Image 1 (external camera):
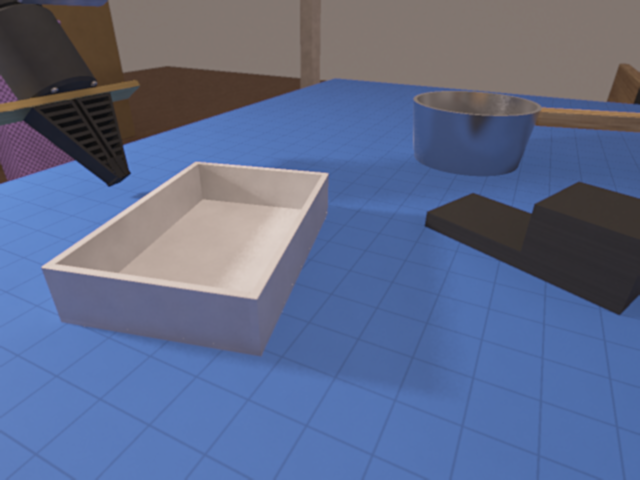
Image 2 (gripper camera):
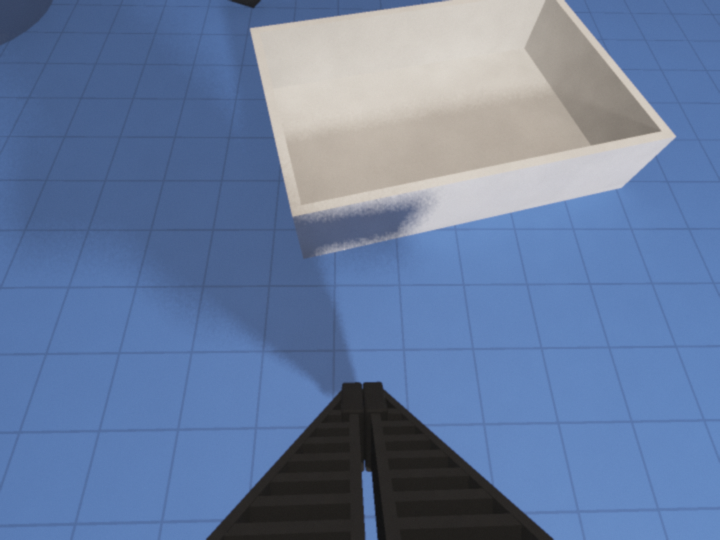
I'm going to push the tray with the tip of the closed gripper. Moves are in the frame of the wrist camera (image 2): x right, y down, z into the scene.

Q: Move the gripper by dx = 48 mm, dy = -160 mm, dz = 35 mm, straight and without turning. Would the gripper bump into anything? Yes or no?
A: Yes
